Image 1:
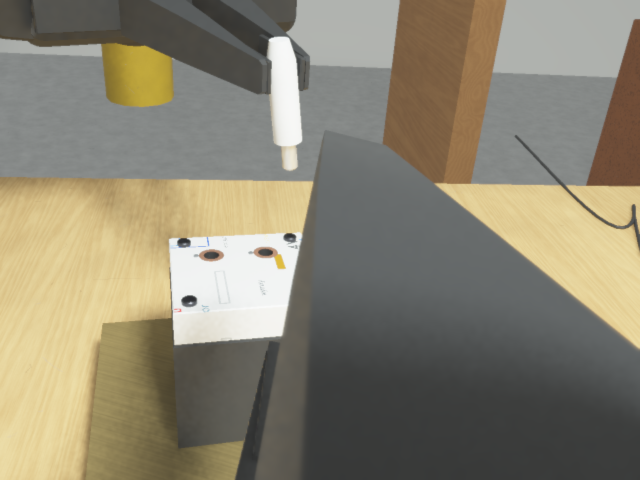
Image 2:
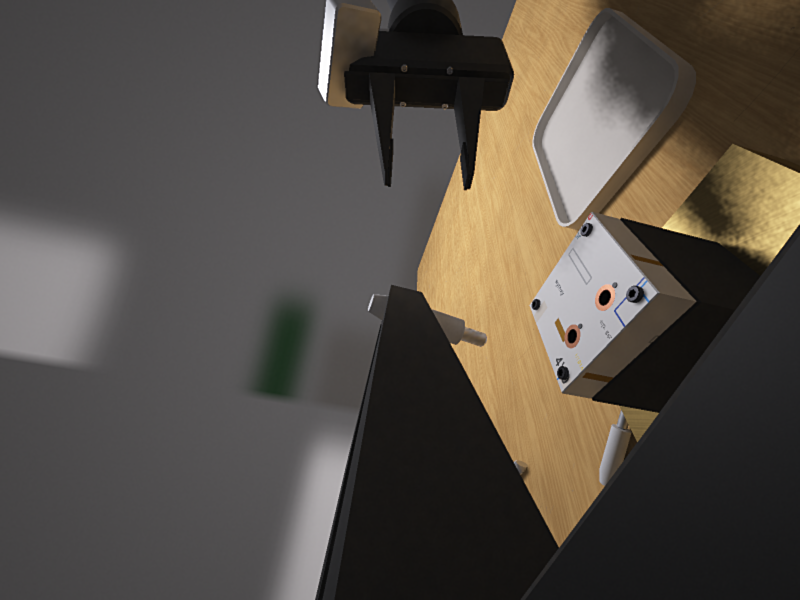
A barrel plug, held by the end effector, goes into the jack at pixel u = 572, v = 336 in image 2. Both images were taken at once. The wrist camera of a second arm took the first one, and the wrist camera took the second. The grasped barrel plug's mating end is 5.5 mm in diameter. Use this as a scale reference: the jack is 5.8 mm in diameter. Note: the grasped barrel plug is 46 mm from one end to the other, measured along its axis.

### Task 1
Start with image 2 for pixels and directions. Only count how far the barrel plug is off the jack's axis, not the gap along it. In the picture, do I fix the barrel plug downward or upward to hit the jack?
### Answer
Fix it upward in the picture.
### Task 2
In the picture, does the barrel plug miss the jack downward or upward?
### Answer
It misses downward in the picture.
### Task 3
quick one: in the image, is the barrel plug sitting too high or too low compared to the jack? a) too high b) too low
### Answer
b
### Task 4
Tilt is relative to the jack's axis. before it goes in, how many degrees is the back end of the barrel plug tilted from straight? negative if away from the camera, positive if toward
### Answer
+4°
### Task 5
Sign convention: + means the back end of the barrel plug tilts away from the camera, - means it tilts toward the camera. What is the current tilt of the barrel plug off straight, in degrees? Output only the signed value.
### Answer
-4
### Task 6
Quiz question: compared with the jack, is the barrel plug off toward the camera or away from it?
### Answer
Away from it
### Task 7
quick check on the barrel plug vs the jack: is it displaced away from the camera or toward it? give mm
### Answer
away from the camera, 3.7 mm
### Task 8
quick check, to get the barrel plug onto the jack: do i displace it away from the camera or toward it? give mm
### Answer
toward the camera, 3.7 mm
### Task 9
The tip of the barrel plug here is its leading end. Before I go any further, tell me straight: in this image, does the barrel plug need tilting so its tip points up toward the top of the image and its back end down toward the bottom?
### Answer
Yes
